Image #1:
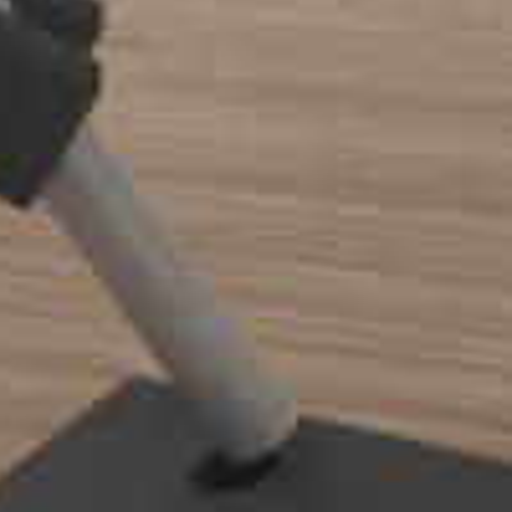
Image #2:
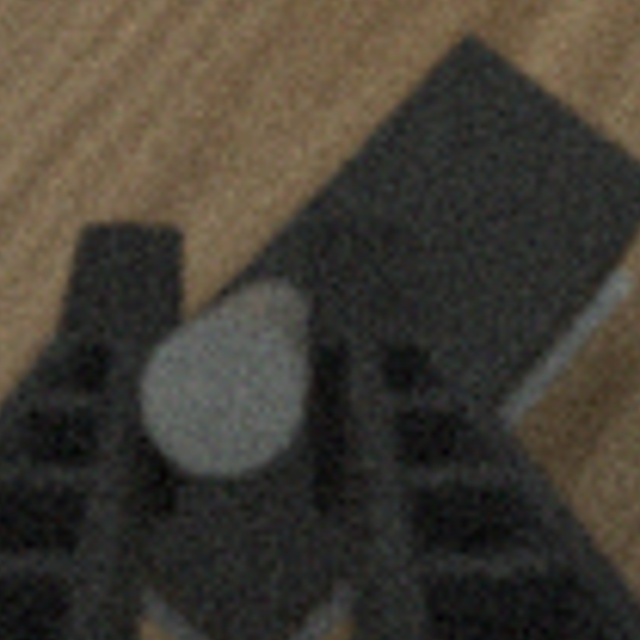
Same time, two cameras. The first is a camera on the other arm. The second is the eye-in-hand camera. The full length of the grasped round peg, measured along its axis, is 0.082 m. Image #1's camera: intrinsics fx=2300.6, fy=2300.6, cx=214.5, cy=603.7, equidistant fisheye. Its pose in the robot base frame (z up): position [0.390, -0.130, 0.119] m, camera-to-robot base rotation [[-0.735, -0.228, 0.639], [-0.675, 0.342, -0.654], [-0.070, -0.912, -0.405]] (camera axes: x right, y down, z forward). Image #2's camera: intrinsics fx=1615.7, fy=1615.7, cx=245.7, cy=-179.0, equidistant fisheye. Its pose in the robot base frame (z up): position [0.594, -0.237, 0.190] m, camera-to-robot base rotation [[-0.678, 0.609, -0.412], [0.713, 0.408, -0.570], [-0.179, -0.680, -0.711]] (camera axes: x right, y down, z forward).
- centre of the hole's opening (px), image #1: [234, 468]
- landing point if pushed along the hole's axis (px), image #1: [266, 447]
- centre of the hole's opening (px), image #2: [298, 361]
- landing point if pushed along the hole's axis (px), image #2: [270, 328]

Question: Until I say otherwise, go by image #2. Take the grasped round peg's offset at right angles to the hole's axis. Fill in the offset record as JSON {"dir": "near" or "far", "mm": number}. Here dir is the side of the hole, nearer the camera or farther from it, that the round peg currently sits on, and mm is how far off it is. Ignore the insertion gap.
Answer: {"dir": "far", "mm": 3.5}

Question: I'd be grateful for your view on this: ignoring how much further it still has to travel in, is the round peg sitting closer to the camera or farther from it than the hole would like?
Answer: farther
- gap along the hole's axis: 1.7 mm
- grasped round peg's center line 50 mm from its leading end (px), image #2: [248, 357]
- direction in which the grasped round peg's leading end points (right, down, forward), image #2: [0.05, 0.26, 0.97]

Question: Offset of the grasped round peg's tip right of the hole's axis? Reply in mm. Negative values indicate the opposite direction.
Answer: -3.4

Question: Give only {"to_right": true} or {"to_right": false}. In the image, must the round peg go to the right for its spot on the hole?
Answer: {"to_right": true}
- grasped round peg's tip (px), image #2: [270, 324]
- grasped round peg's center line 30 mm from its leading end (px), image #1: [114, 228]
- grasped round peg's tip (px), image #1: [262, 434]

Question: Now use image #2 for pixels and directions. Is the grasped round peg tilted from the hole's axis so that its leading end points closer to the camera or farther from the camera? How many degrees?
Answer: farther, 19.4°

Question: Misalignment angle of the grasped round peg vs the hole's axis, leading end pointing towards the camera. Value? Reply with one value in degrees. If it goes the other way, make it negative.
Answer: -19.4
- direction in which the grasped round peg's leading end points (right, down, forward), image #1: [0.54, 0.71, 0.44]

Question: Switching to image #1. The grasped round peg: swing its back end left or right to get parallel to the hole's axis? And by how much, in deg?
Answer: right, 18.9°

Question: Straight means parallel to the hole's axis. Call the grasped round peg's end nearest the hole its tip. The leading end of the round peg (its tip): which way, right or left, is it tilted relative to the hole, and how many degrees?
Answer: Right, 18.9°
